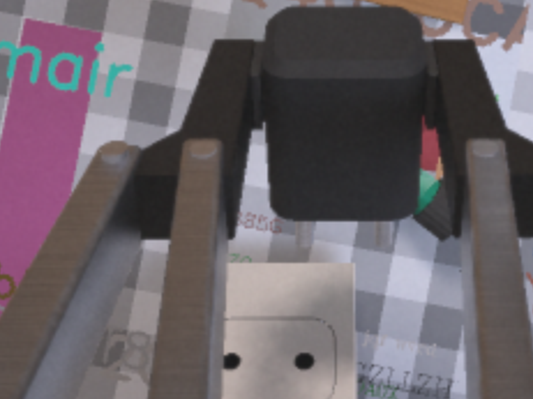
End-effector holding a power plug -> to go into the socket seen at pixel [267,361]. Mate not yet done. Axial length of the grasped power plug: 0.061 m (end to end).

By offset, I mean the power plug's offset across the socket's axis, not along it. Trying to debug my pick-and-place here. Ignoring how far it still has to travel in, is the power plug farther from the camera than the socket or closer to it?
Farther
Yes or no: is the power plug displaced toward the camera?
No
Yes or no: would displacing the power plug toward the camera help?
Yes
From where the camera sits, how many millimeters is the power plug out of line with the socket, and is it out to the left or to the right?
20.1 mm, to the right
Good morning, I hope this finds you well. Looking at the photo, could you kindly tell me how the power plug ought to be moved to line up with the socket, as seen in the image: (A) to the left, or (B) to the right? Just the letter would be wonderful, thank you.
A
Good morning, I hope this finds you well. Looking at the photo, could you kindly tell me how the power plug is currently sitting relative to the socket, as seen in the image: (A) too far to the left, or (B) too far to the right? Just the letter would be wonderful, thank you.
B
